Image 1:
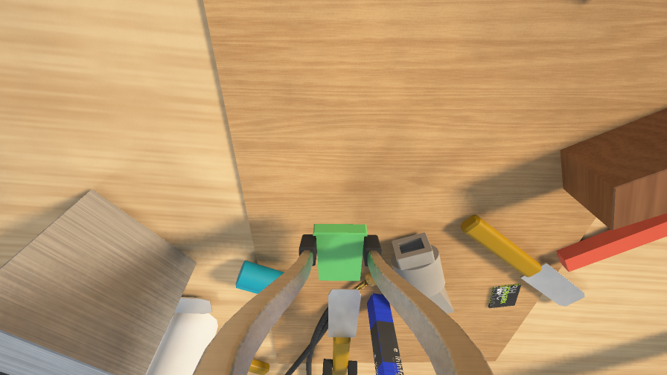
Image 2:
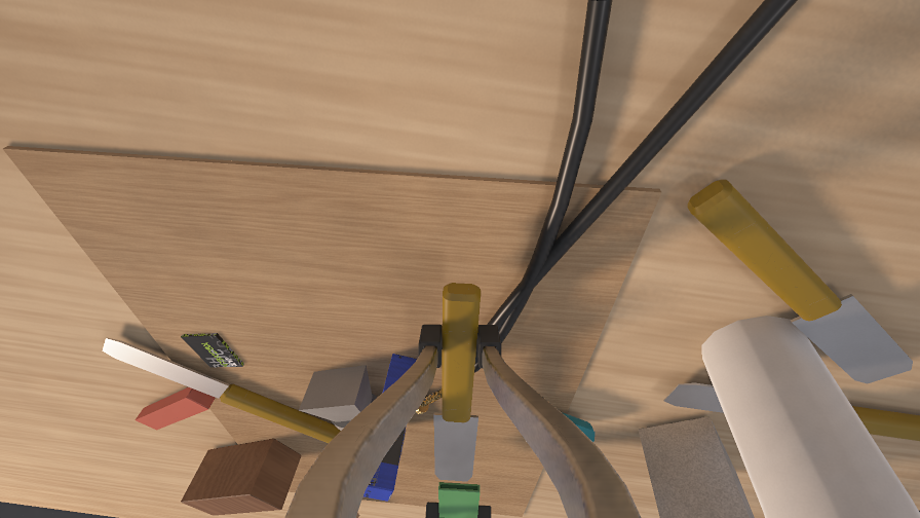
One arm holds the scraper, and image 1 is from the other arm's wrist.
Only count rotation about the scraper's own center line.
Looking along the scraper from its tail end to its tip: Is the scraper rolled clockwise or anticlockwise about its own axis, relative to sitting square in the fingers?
Clockwise
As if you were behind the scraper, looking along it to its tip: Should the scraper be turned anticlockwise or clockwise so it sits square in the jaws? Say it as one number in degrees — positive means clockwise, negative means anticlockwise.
-3
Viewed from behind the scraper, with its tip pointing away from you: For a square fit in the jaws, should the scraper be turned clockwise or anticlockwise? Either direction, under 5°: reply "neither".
neither
